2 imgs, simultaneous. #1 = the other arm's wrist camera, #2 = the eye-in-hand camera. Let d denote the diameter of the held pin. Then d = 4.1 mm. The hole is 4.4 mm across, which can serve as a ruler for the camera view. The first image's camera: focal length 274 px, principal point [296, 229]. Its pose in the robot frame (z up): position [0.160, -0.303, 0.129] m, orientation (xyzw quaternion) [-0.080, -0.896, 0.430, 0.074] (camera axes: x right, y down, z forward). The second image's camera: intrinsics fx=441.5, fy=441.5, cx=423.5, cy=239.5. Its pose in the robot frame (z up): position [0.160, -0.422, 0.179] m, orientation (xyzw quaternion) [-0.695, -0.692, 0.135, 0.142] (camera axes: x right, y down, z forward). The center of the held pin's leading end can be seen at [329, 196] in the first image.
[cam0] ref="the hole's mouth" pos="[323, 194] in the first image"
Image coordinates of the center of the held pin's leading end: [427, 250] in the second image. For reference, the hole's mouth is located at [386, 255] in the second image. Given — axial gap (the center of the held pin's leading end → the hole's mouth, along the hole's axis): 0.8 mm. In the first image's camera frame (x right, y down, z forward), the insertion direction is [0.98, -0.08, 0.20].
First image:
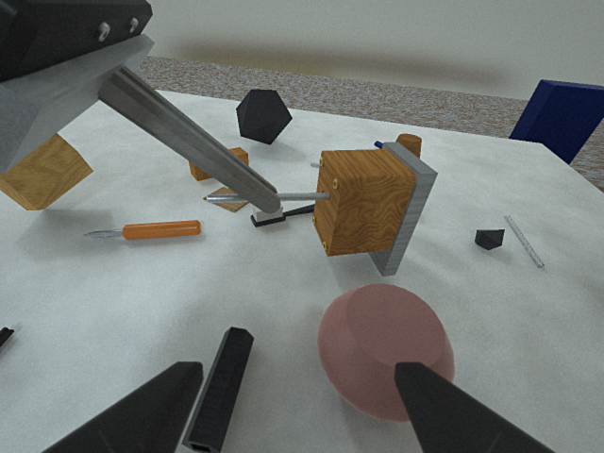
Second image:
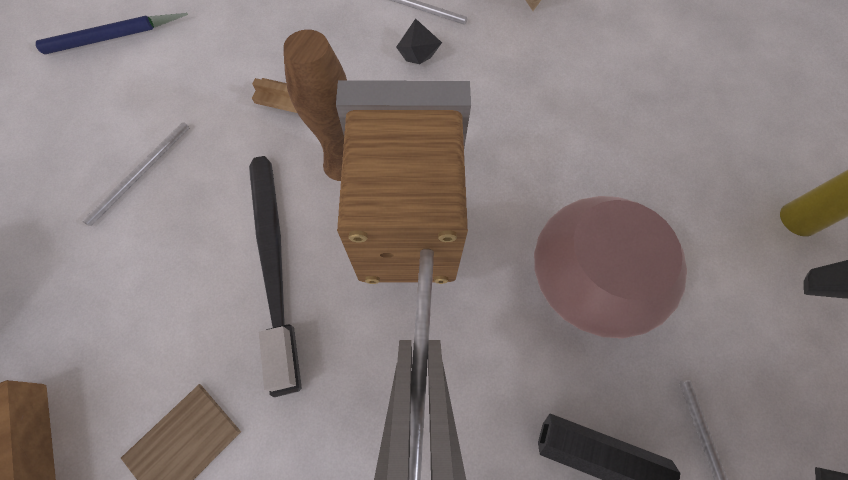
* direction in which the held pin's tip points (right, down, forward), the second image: [0.06, -0.92, 0.38]
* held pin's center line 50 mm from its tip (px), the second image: [415, 430]
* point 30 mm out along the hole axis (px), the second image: [384, 352]
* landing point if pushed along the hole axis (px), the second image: [427, 247]
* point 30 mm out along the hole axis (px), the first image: [271, 197]
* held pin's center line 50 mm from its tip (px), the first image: [232, 198]
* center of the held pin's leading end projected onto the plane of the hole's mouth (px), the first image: [331, 196]
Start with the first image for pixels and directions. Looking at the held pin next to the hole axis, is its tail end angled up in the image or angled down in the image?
up
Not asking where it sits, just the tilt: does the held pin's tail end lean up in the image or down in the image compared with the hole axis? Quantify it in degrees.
up, 2°
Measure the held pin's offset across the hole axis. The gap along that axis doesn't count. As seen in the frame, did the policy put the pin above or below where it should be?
Below
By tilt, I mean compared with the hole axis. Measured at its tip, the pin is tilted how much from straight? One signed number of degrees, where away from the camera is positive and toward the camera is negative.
-3°
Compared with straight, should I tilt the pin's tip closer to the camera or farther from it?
Farther from the camera.
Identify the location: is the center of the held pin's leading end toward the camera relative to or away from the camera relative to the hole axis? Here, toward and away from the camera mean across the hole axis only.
toward
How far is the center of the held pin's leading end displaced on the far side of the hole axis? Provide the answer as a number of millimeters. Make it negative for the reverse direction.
-14.1
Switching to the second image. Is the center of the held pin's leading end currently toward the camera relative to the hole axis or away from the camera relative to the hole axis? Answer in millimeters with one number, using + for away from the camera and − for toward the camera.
-6.9
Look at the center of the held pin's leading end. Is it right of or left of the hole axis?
right
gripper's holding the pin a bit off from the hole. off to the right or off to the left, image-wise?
to the right
